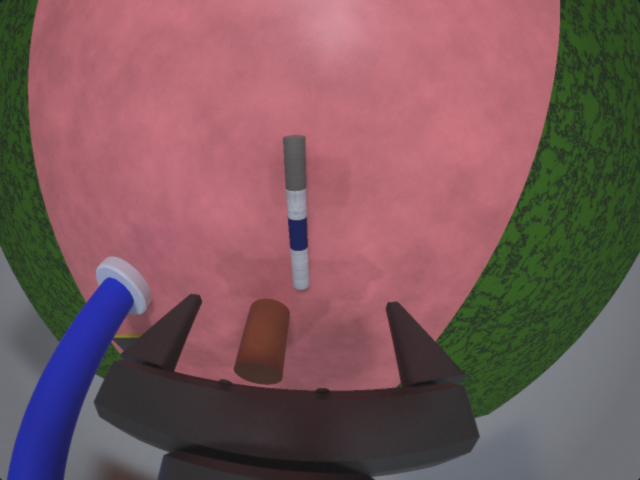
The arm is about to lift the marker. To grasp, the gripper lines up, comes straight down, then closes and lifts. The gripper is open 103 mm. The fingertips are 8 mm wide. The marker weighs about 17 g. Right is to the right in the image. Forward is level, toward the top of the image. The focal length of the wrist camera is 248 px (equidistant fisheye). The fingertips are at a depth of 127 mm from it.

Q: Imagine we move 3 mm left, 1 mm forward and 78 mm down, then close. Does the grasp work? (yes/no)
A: no

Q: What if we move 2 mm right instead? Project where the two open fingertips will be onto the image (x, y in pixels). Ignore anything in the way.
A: (204, 298) and (389, 305)

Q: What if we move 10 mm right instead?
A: (216, 299) and (403, 305)

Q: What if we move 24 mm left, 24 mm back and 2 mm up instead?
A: (180, 323) and (339, 336)

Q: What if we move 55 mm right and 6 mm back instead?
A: (297, 311) and (468, 306)
